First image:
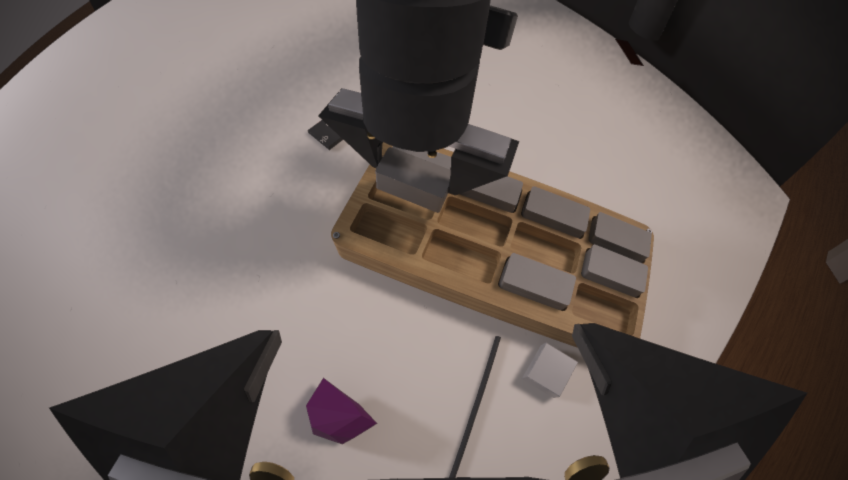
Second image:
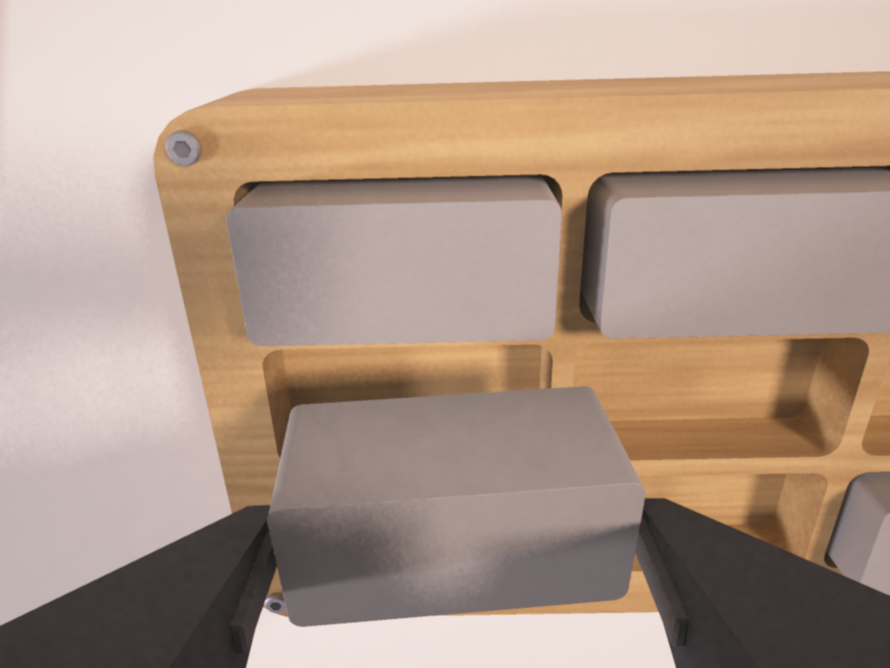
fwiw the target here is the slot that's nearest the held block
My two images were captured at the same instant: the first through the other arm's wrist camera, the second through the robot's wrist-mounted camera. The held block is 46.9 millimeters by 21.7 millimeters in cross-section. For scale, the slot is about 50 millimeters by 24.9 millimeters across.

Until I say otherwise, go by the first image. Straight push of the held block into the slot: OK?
No. Tilt the held block's back end 3.2° to the left and 4.3° further from the camera, pivoting on its leading end. Move the held block 6.1 mm to the left and 2.4 mm further from the camera. Then slide it straight in.

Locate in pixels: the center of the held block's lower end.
(413, 188)

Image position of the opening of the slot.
(404, 195)

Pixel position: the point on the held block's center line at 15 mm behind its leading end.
(414, 176)

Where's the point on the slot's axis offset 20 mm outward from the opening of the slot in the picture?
(404, 179)

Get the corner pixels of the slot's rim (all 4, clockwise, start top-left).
(380, 171), (443, 193), (430, 221), (366, 197)

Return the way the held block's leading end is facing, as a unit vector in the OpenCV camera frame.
[-0.07, 0.37, 0.92]

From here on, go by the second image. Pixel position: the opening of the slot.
(409, 408)

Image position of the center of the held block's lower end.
(446, 451)

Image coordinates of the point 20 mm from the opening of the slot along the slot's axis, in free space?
(403, 482)

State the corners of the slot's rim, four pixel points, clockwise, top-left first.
(259, 350), (553, 343), (546, 462), (279, 467)

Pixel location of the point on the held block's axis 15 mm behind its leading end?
(455, 520)

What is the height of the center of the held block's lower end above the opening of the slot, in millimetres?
13.0

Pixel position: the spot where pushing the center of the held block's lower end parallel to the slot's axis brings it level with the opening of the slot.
(446, 406)

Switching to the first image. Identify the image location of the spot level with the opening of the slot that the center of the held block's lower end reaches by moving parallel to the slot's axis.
(413, 198)
